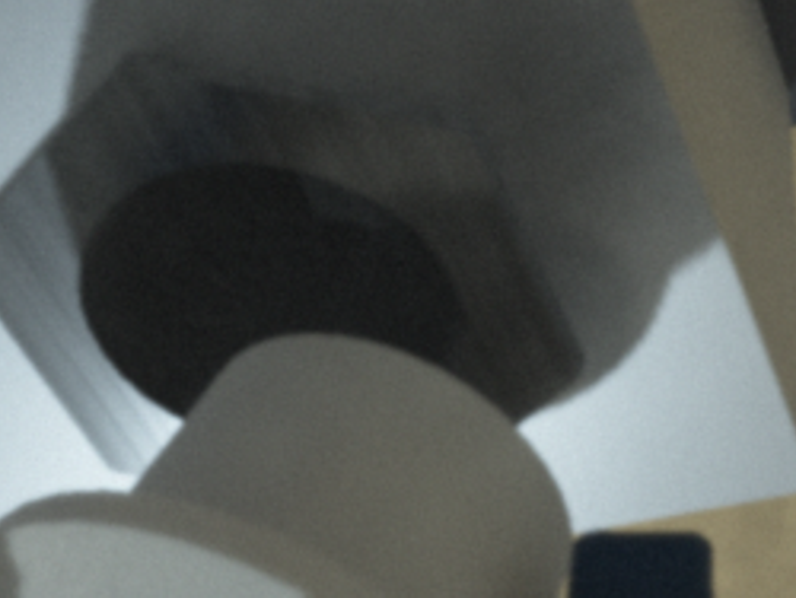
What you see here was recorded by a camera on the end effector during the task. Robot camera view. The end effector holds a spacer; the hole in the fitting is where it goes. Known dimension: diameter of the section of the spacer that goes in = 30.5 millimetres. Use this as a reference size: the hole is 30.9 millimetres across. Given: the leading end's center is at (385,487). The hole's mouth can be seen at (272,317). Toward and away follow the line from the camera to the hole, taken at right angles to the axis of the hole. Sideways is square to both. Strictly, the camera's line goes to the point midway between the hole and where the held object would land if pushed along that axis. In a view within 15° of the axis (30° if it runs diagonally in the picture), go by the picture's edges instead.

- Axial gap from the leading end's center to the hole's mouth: 7.6 mm
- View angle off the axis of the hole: 51 deg
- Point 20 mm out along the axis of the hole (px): (146,572)
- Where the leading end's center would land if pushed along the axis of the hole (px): (412,400)
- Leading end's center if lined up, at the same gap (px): (231,400)
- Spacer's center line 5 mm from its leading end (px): (350,550)

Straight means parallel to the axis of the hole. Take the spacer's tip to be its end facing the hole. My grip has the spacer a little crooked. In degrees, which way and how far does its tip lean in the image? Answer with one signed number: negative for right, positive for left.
-12°

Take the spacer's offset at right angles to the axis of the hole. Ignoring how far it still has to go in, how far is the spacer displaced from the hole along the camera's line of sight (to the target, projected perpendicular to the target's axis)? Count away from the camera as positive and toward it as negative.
+4.2 mm

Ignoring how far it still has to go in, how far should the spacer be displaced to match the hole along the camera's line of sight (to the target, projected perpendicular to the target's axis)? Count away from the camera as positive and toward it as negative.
-4.2 mm
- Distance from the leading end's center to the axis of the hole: 13.6 mm
